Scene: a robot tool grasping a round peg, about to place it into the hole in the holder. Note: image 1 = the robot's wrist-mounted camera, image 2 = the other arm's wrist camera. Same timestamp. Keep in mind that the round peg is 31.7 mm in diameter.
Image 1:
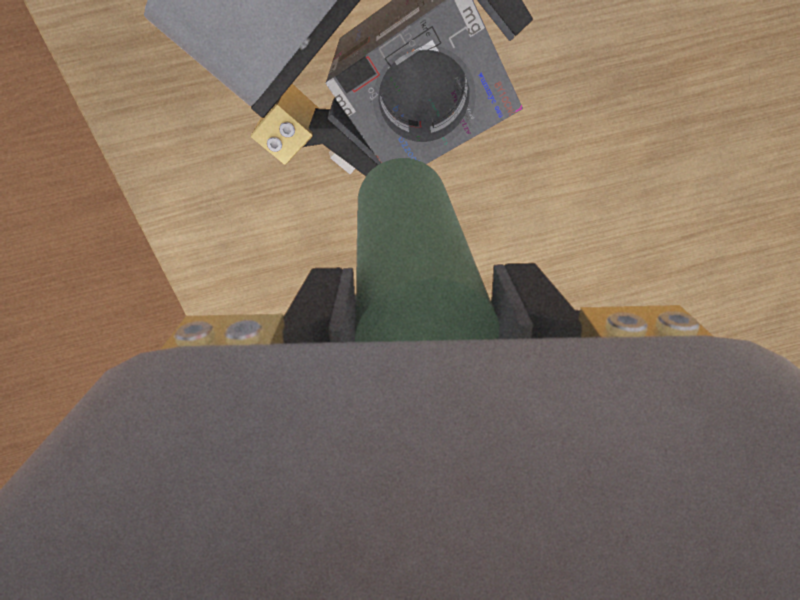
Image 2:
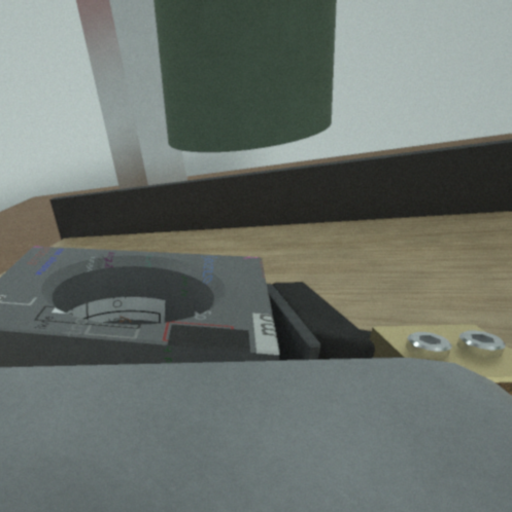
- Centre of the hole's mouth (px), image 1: (424, 100)
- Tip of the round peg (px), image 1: (402, 202)
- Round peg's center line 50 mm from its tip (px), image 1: (414, 271)
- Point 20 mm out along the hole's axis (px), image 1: (426, 122)
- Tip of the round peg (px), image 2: (246, 131)
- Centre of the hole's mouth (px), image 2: (132, 284)
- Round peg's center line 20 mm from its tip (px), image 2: (242, 21)
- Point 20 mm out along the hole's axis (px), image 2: (133, 186)
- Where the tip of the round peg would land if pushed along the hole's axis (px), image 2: (234, 262)
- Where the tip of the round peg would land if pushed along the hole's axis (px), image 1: (401, 166)
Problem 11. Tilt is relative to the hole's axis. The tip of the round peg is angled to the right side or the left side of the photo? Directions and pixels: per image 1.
It is angled to the left side.
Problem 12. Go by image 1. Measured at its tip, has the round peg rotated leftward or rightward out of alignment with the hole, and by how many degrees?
Leftward, 3.9°
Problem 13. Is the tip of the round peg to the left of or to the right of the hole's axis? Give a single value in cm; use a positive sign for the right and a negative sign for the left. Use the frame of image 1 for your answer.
-1.01
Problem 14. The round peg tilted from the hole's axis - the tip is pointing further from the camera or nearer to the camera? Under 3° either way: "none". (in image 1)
Further
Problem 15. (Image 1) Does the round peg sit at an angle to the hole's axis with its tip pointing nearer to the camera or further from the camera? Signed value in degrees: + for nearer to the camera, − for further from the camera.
-8.4
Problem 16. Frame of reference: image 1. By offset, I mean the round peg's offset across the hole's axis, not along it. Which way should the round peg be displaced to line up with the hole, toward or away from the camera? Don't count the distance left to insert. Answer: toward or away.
toward
